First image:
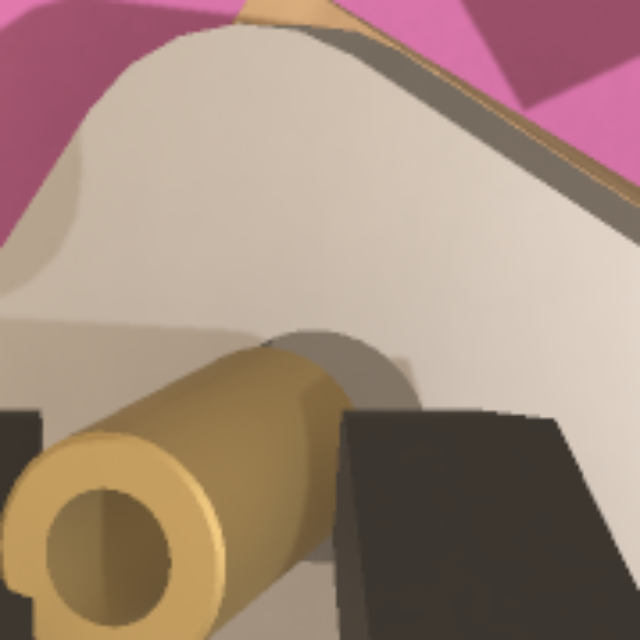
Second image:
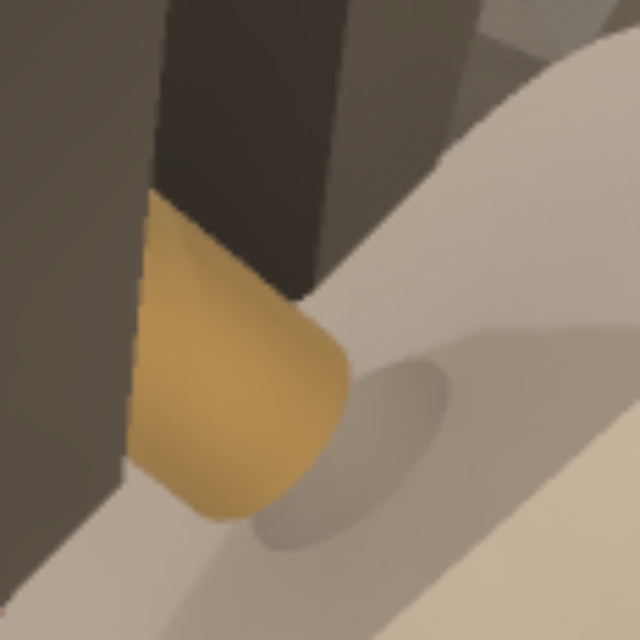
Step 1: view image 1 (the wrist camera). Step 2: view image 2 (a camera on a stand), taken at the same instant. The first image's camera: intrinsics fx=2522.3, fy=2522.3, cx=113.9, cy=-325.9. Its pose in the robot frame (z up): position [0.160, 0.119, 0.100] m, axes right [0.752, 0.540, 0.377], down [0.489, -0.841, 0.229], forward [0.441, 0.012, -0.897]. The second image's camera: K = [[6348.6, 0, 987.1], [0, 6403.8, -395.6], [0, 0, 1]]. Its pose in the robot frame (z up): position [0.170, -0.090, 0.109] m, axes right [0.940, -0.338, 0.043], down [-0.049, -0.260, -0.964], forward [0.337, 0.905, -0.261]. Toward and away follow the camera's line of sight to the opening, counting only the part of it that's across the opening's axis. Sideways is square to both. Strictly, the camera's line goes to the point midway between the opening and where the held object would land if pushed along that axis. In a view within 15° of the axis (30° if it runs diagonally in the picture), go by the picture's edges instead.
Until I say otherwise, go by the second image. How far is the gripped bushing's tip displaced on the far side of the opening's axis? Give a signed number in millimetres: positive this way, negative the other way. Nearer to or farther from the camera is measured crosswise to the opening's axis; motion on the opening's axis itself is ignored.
-0.4

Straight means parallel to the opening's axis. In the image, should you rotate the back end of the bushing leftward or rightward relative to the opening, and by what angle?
Rightward, 6.9°

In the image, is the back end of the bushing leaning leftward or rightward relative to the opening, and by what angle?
Leftward, 6.9°

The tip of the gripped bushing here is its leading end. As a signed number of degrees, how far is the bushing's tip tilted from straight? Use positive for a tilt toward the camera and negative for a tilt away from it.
-6.4°

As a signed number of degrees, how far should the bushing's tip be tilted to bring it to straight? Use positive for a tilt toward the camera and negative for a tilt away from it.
+6.4°
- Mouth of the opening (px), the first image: [317, 445]
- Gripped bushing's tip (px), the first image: [268, 450]
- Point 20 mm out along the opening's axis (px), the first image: [238, 555]
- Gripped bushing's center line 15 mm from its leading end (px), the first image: [124, 546]
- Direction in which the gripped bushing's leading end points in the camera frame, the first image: [0.35, 0.09, 0.93]
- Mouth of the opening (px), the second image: [350, 454]
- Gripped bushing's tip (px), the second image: [267, 426]
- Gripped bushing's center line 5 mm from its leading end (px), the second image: [165, 344]
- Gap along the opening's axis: 3.0 mm
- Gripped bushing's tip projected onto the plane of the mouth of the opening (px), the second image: [324, 487]
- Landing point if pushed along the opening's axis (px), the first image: [279, 436]

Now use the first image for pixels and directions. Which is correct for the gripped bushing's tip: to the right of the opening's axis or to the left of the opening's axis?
Left

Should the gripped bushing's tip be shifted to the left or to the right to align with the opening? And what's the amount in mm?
Right, 1.4 mm

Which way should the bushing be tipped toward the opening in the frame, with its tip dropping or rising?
dropping

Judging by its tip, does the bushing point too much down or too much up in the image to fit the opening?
up
